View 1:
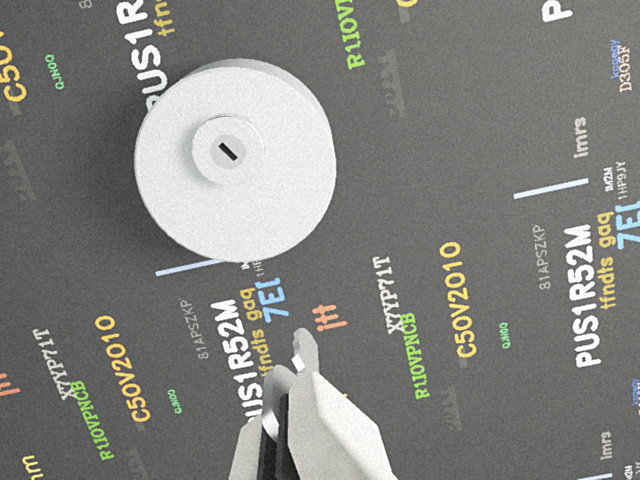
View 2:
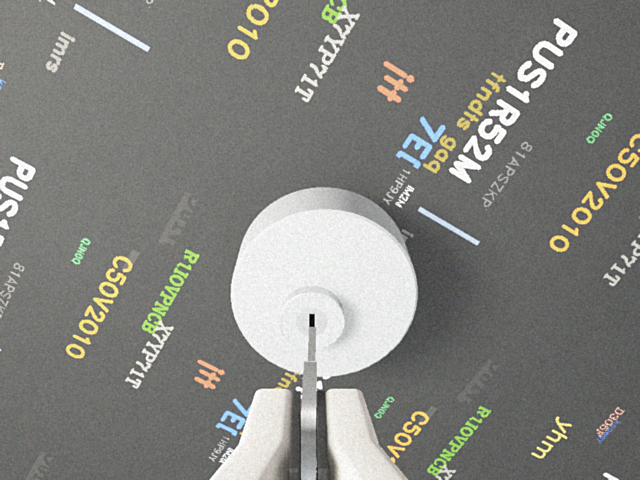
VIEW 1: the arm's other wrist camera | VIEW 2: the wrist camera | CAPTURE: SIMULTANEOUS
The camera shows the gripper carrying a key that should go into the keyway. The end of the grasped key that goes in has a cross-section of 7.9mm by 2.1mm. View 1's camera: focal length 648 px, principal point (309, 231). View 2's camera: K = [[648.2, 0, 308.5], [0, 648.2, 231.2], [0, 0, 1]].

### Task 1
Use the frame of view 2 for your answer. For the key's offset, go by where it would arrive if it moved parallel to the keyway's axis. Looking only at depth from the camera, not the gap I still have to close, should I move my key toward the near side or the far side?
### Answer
Toward the far side.
